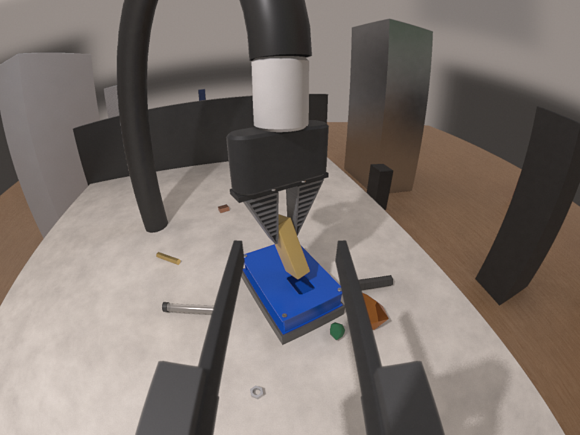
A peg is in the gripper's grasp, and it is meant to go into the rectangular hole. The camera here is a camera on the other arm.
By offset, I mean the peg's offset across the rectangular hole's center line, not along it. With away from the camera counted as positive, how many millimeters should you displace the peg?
-5.9 mm
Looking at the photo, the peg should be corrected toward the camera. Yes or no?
Yes
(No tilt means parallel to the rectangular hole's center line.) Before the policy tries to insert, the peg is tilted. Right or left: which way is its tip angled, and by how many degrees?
Right, 19 degrees
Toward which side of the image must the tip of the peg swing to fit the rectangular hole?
Left
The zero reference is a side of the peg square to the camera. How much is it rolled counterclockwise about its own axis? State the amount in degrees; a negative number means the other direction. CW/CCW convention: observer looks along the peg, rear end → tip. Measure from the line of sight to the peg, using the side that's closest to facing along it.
21
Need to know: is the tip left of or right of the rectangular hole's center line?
left
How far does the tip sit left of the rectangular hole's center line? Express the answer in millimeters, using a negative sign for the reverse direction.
3.9
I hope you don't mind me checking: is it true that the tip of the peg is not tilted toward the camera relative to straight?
No
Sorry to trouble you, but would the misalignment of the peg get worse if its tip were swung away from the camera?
No
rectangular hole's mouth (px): (300, 282)
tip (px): (297, 271)
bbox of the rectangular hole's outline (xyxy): [285, 271, 315, 295]
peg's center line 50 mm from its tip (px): (284, 236)
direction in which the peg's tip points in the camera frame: [0.32, 0.88, 0.35]
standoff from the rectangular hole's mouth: 13.3 mm
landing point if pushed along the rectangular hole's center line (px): (297, 279)
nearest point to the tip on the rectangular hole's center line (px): (300, 274)
